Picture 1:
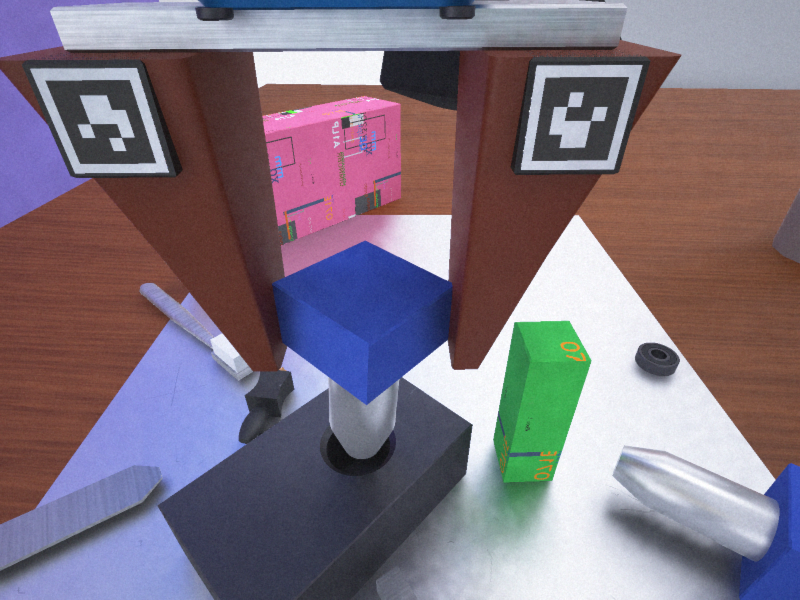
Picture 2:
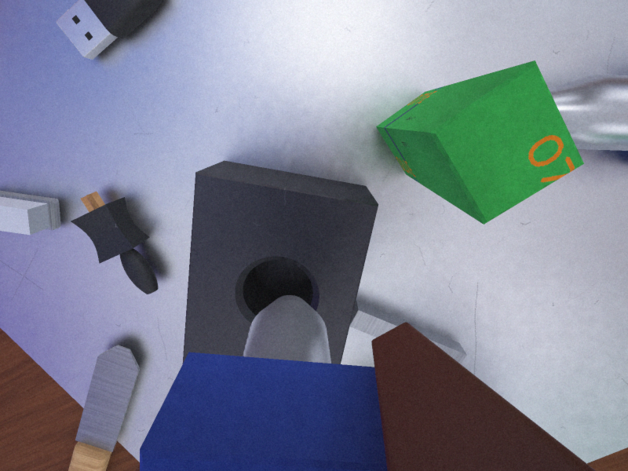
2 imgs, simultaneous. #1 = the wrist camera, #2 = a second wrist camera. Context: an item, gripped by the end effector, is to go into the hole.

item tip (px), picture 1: [362, 443]
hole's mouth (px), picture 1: [358, 442]
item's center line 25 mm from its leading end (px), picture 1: [363, 389]
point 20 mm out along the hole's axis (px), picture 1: [354, 401]
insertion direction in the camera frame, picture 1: [0.00, 0.82, 0.58]
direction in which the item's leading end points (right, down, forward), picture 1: [-0.07, 0.81, 0.58]
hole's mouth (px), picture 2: [277, 295]
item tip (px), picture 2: [289, 313]
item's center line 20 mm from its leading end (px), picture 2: [287, 355]
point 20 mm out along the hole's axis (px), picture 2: [267, 333]
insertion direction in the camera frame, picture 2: [0.02, -0.31, 0.95]
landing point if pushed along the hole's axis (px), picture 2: [291, 304]
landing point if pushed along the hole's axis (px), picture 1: [362, 453]
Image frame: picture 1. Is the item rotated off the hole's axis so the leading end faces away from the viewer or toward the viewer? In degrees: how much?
1.0° away
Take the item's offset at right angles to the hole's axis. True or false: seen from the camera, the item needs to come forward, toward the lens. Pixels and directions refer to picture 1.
False
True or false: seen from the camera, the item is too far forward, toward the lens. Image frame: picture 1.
True
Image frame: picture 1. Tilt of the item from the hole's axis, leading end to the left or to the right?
left
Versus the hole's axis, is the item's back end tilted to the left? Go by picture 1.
no
